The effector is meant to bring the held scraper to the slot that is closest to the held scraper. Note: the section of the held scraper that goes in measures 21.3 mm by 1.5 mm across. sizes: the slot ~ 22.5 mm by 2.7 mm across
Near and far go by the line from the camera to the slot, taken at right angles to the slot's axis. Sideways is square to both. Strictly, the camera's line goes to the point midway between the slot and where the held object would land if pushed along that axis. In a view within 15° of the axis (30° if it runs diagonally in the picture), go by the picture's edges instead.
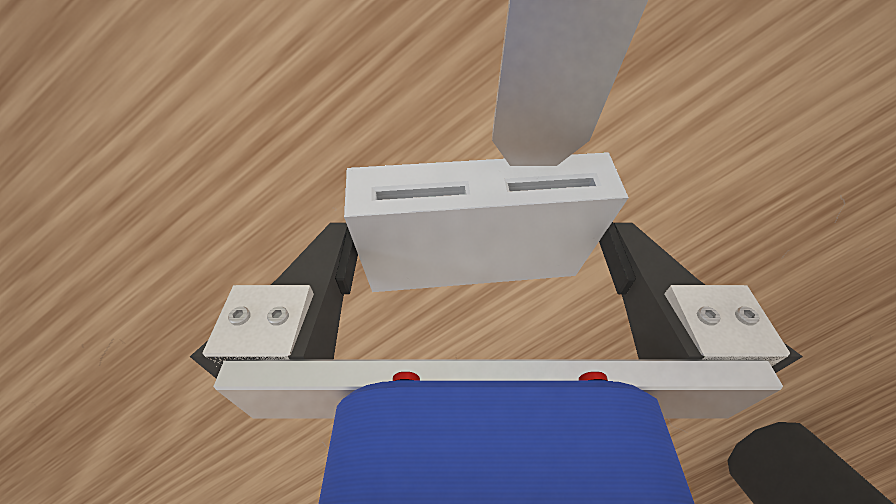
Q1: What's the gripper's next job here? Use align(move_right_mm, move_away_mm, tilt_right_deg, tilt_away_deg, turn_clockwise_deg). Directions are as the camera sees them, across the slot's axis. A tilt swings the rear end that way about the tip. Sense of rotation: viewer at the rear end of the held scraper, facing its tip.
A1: align(5.8, 2.7, 1, 0, -5)
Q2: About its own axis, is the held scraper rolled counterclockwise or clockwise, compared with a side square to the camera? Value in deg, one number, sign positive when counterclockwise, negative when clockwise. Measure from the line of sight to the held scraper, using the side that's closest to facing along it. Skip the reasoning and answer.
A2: 18
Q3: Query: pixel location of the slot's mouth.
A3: (552, 182)
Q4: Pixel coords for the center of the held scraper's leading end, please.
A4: (533, 164)
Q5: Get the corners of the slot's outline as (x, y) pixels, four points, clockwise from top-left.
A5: (508, 180), (594, 175), (597, 183), (510, 189)
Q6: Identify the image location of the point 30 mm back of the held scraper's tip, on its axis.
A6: (567, 36)
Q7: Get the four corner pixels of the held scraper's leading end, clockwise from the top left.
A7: (509, 163), (556, 163), (557, 165), (510, 165)
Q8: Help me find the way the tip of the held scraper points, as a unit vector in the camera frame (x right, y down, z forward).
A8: [0.00, 0.52, 0.85]
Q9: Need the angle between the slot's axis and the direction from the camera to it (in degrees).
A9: 44 deg
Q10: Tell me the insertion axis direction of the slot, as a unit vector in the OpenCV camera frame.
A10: [-0.02, 0.51, 0.86]
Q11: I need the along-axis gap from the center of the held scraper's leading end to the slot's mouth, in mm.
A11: 7 mm
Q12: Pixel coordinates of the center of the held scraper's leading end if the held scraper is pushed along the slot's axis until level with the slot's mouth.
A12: (527, 183)
